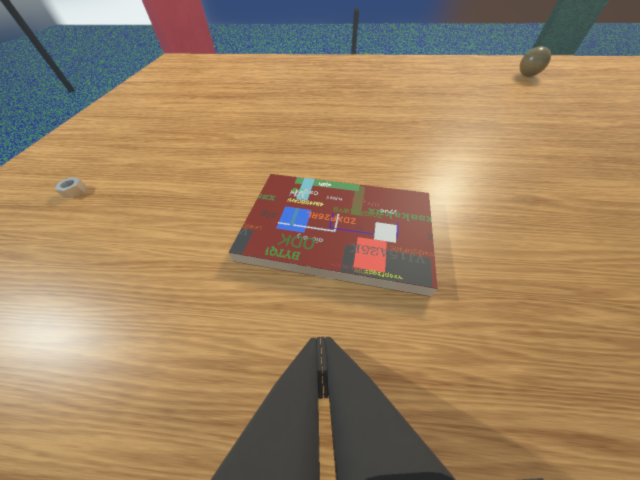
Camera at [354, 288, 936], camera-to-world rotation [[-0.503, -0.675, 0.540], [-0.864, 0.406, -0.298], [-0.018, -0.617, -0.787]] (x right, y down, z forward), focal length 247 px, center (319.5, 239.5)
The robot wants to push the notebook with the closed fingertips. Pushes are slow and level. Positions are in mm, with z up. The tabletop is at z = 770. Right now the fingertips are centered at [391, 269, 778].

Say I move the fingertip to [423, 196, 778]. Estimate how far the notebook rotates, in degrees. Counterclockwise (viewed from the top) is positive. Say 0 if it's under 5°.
15

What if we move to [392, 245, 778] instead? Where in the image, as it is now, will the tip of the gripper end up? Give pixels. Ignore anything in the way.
[353, 325]

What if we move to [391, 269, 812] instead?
[320, 328]

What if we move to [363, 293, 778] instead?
[308, 422]
